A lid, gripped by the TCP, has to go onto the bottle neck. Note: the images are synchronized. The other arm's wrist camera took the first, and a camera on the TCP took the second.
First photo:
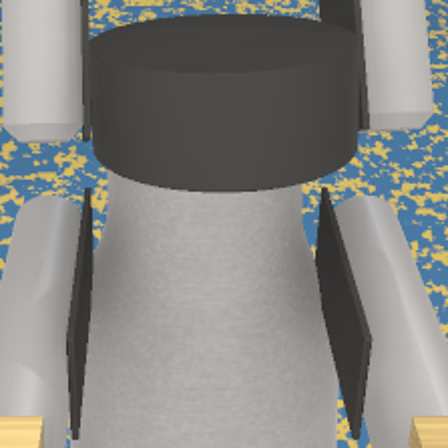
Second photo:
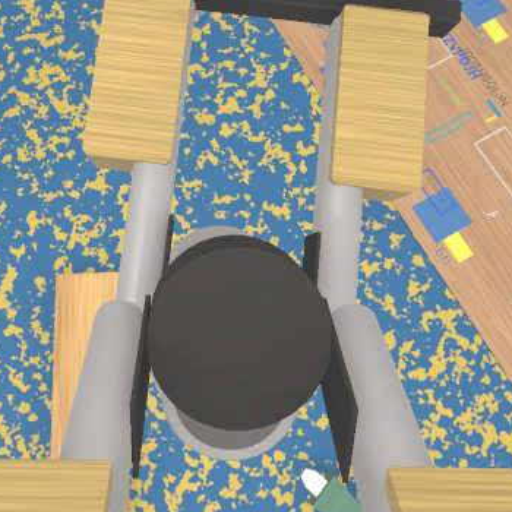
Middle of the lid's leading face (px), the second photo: [233, 317]
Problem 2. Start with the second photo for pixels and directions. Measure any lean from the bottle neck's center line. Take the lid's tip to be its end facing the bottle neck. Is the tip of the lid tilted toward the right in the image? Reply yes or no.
no
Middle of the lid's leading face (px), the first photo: [223, 143]
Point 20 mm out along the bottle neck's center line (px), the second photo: [235, 442]
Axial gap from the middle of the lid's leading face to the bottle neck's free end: 3 mm
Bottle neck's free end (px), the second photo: [230, 394]
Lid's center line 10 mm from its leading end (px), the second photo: [238, 333]
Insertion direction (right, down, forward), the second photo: [0.01, -0.04, 1.00]
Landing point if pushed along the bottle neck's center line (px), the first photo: [223, 163]
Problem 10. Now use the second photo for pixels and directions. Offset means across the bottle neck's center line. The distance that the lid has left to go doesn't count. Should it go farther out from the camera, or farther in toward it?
Farther out from the camera, 16 mm.
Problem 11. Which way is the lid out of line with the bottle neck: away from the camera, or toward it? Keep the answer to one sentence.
It is out of line toward the camera.
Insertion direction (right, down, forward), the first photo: [0.00, 0.98, 0.18]
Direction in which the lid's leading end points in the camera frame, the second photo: [-0.02, -0.05, 1.00]
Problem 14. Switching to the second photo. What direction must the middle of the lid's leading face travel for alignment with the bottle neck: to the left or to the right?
Left
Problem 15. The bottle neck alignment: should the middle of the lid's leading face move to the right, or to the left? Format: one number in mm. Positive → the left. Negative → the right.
+2
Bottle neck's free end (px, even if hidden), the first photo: [204, 123]
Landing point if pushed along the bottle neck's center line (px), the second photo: [232, 313]
